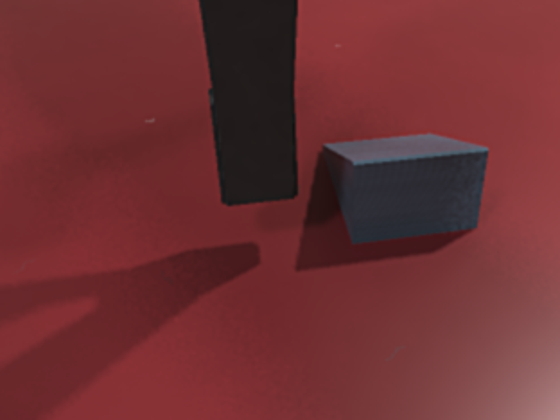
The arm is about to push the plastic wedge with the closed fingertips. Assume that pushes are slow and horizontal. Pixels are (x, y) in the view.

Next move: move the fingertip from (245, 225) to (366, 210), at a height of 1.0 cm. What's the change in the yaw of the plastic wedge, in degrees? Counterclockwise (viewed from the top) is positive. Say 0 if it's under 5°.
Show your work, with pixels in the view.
In the view, it goes mostly right.
The center of mass is at (402, 174). Projected to the push's height, it's at (401, 178).
The push's line passes below the center of mass.
Pushing right, below the center of mass, turns it counterclockwise.
Answer: 17
